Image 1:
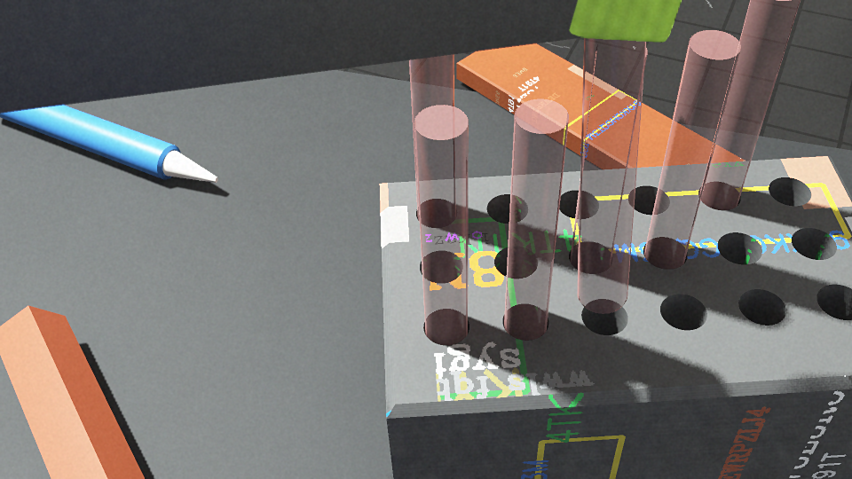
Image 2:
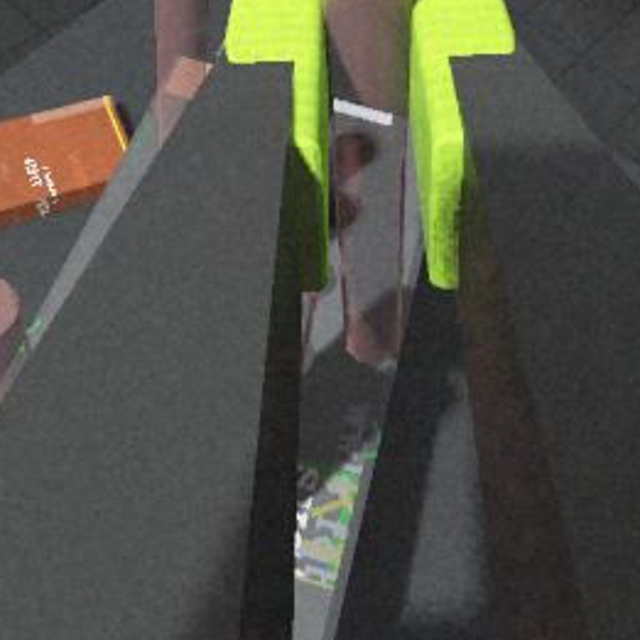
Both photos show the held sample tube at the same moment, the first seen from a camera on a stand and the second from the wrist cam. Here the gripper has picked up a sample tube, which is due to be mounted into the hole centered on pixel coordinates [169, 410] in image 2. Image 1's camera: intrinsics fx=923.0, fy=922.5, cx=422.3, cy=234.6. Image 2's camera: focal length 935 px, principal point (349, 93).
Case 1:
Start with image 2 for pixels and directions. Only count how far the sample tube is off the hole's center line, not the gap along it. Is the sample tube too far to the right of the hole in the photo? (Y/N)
Y

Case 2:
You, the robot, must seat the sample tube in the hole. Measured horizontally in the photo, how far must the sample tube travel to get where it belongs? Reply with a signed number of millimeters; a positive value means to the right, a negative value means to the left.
-31.7 mm

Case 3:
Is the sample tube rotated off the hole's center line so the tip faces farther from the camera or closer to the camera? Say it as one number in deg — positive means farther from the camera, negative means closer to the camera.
1

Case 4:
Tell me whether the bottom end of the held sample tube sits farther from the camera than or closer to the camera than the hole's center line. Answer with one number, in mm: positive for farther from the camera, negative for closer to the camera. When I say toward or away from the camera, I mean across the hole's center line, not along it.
6.2

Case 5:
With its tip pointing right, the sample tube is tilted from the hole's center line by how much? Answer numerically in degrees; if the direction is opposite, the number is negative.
9

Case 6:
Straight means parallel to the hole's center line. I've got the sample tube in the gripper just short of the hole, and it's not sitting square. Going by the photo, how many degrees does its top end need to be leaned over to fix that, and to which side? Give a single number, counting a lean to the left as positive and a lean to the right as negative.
-9°
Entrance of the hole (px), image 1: (516, 262)
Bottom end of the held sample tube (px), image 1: (602, 298)
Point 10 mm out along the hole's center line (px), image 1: (517, 231)
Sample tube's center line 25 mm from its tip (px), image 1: (607, 186)
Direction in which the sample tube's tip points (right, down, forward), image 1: [0.08, 0.78, 0.62]
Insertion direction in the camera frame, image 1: [0.03, 0.68, 0.73]
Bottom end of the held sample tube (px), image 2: (372, 341)
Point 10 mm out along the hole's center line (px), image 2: (168, 385)
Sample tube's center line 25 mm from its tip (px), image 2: (371, 259)
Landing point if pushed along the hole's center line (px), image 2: (352, 401)
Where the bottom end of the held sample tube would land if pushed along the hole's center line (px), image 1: (589, 372)
